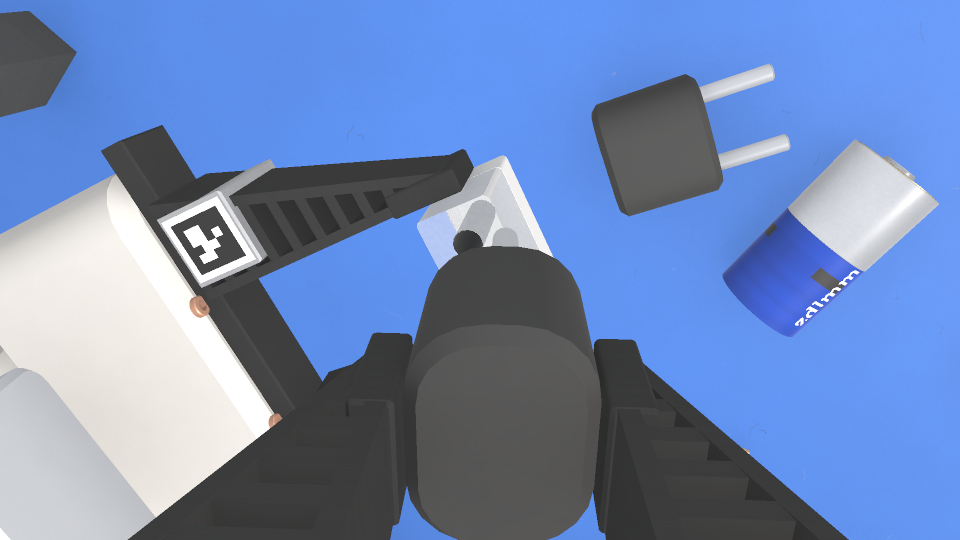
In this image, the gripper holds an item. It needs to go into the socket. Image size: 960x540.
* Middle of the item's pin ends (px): [504, 288]
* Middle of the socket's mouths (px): [489, 286]
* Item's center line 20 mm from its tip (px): [502, 343]
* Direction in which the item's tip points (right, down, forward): [0.04, -0.39, 0.92]
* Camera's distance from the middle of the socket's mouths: 13.6 cm
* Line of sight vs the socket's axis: 26 deg
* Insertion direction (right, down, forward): [0.15, -0.40, 0.90]
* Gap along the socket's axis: 10.5 mm
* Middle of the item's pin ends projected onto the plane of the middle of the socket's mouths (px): [510, 265]

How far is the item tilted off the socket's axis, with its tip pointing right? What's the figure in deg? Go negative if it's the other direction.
-6

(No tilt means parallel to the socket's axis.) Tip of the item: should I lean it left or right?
Right.

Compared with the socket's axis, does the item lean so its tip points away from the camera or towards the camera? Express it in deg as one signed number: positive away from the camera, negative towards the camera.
3

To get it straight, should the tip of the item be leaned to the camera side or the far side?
Lean it 3° to the camera side.

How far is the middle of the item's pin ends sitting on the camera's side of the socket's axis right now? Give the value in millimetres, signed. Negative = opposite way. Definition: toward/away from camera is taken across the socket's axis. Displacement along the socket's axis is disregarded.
5.6

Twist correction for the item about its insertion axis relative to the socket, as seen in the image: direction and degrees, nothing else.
counterclockwise 26°

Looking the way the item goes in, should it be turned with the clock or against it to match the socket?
Against it
